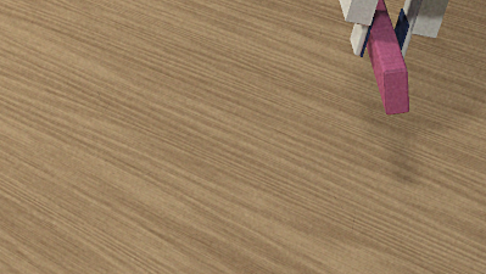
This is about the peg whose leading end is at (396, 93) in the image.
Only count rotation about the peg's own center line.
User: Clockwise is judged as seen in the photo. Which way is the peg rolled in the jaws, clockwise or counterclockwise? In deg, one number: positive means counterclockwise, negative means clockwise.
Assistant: +20
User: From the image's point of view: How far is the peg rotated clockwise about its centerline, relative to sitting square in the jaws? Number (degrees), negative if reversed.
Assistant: -20
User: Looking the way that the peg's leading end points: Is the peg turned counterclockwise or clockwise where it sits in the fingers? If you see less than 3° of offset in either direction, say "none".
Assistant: Clockwise
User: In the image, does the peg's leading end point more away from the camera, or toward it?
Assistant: Toward
